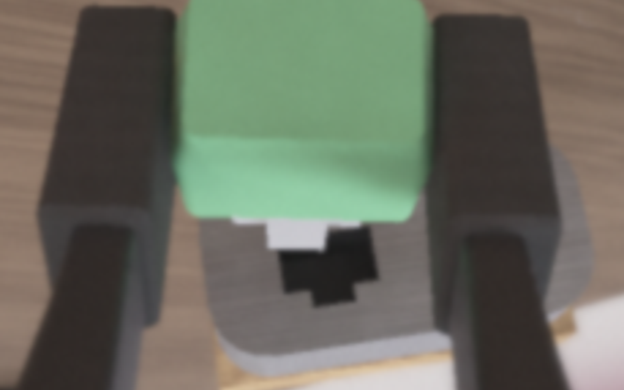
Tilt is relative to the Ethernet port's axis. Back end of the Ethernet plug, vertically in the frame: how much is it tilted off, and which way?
2°, down
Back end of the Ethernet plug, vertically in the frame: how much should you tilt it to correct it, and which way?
2°, up
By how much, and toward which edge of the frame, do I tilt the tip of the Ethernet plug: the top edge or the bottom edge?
2° toward the bottom edge
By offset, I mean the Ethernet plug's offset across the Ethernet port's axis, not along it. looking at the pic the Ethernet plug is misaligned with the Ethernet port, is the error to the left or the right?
to the left
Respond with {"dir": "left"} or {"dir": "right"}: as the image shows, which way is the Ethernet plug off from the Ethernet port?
{"dir": "left"}
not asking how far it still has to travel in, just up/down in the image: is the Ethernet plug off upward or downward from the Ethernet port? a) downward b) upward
a
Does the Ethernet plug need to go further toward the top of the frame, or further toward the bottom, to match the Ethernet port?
Further toward the top
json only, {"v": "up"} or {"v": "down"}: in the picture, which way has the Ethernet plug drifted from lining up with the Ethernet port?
{"v": "down"}
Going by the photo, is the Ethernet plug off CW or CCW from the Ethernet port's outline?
It's off 10° CW.
